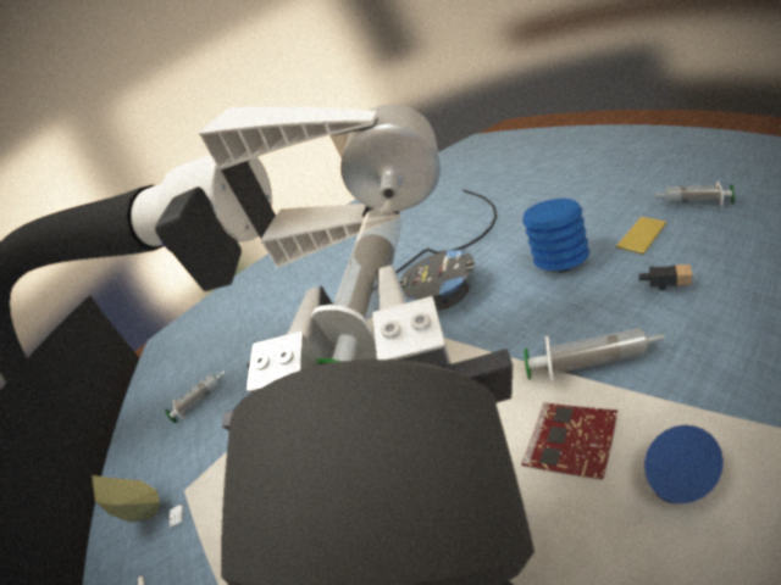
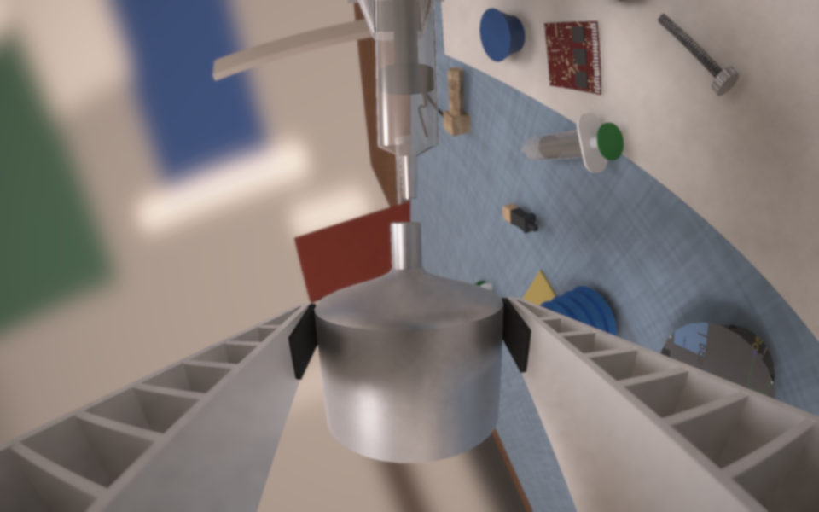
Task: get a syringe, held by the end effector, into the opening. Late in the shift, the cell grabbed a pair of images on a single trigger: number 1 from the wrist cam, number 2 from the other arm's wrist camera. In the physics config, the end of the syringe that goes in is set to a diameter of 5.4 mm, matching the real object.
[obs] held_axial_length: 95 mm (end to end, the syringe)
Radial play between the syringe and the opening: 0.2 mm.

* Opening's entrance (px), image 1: (388, 193)
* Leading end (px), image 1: (389, 203)
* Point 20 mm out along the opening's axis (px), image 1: (387, 216)
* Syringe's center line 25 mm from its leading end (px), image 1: (379, 236)
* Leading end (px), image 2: (410, 198)
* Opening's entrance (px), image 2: (405, 222)
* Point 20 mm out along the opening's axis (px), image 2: (403, 155)
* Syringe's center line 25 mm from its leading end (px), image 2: (407, 114)
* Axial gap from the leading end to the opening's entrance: 7.2 mm
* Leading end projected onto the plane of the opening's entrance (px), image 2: (410, 222)
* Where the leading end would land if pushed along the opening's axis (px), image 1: (389, 196)
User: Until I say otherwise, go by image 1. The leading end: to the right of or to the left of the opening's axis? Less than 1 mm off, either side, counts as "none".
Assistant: none
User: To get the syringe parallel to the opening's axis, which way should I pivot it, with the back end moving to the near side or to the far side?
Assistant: Near side
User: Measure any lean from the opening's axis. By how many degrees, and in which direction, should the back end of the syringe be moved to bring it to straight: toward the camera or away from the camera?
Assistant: 2.9°, toward the camera
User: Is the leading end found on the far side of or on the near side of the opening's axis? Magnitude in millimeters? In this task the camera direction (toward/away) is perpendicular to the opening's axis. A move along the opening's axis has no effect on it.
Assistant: Far side, 1.4 mm
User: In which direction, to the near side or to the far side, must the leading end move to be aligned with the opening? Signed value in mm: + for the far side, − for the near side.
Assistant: -1.4
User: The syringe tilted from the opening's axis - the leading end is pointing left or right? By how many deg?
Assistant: Right, 8.4°
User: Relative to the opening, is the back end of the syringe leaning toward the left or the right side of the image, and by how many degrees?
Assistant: Toward the left side, 8.4 degrees
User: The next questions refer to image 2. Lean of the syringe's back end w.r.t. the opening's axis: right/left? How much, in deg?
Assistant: Right, 0.4°
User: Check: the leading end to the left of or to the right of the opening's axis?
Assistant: Right
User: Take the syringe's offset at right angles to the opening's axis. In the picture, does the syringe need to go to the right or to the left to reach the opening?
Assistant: It needs to go to the left.
